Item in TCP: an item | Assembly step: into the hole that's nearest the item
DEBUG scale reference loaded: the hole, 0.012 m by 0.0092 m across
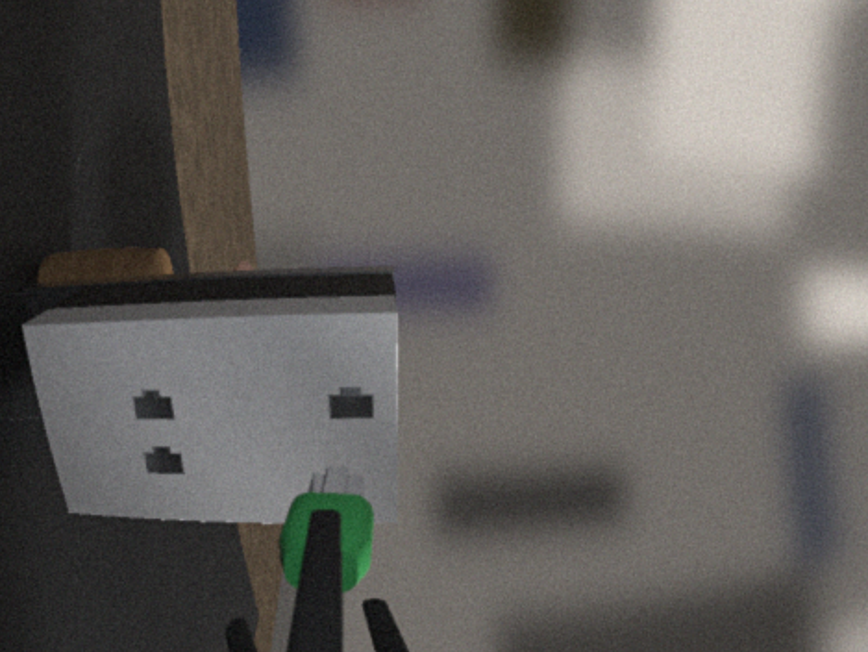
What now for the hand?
Tilt the item's tail end 3 degrees right and 6 degrees to the far side, pivoting on its tip. Move the item 0.2 cm right and 0.5 cm to the near side. Then push it straight in.

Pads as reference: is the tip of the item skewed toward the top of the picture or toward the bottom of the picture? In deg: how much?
Down, 10 degrees

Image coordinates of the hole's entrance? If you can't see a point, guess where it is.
(351, 406)

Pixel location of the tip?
(338, 486)

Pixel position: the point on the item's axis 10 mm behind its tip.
(334, 507)

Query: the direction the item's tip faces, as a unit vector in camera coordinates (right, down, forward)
[0.07, -0.23, 0.97]

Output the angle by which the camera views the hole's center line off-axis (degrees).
25 degrees

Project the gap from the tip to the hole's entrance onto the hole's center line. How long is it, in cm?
3.4 cm

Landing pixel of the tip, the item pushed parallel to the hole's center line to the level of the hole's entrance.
(344, 421)
